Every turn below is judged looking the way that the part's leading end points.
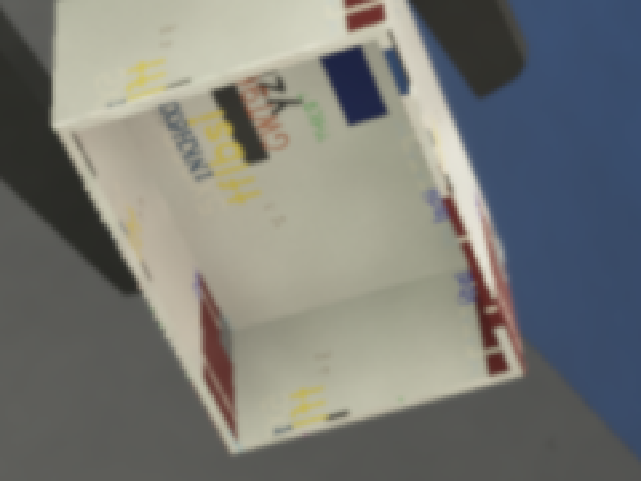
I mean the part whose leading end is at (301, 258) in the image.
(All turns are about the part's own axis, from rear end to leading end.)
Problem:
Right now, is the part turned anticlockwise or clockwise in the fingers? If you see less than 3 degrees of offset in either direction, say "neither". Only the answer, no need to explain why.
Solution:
Anticlockwise
